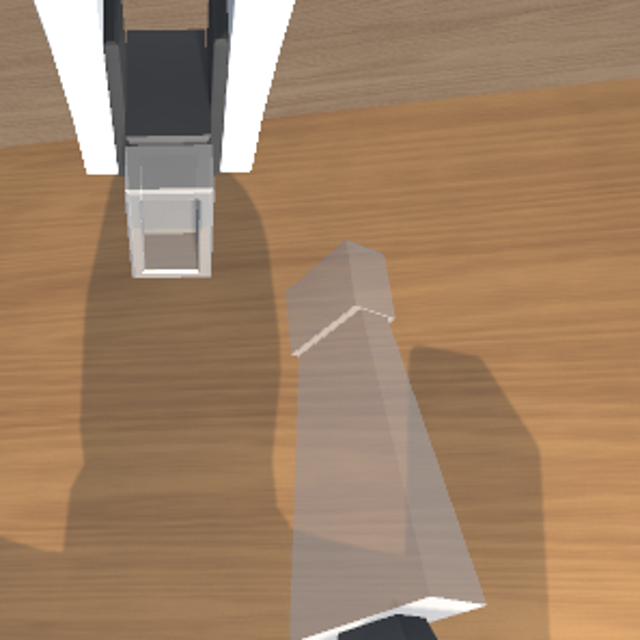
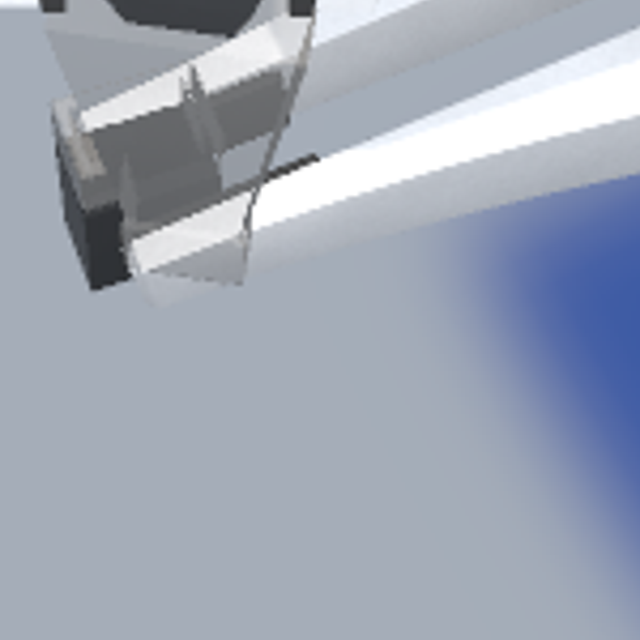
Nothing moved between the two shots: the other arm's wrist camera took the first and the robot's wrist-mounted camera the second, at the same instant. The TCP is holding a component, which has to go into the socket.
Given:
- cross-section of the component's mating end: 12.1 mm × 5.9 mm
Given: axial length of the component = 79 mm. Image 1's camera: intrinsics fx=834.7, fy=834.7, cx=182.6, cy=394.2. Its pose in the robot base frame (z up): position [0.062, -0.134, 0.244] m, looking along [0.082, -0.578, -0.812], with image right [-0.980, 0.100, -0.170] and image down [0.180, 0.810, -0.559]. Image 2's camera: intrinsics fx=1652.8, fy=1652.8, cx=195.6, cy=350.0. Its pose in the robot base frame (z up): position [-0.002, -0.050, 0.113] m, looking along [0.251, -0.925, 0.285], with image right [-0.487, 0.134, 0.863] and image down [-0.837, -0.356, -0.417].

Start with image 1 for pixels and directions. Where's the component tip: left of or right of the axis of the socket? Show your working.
Tip at (332, 272), socket at (170, 238)
Gap along the axis ≈ 5.0 mm
Pushed straight in, it lands at (328, 241)
Its miss has a component of 157.1 px right
Scale that way ≈ 7.96 px/mm
Offset = 157.1 / 7.96 = 19.7 mm
Final answer: right

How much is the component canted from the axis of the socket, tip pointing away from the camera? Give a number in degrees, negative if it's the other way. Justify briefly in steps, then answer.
If it were straight, the component would be seen about 53° from end-on
It's seen about 54° from end-on
Its rear end leans 54 - 53 = 1° farther from the camera, so its tip points closer to the camera
Final answer: -1

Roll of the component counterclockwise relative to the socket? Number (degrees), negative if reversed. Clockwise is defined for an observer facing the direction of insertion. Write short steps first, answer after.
Across its tip, its midline runs from (315, 266) to (350, 279)
Matched to the socket, that would run from (310, 273) to (355, 272)
So it's rolled about 30° clockwise
Final answer: -30

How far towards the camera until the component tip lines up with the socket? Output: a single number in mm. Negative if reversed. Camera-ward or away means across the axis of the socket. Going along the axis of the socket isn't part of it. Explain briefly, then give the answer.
Image 1: tip at (332, 272), socket at (170, 238)
Image 2: tip at (189, 253), socket at (136, 116)
Let g be the gap along the axis, d the offset away from image 1's camera, and s the offset to the right in image 1
s ≈ 19.7 mm
In image 1 it looks 4.6 mm out along the axis: 0.76 g + 0.64 d - 0.08 s = 4.6
In image 2 it looks 4.9 mm across the axis (right is positive): -0.91 d + 0.41 s = 4.9
Solving: g = 5.2 mm, d = 3.5 mm
Final answer: 3.5
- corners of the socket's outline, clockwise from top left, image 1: (140, 202), (199, 201), (197, 270), (144, 271)
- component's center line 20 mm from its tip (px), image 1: (352, 416)
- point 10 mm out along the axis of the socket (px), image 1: (172, 303)
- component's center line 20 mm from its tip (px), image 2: (186, 156)
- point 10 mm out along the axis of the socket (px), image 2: (134, 66)
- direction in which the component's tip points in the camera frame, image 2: [0.01, 0.39, 0.92]
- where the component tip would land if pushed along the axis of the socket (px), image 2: (188, 274)
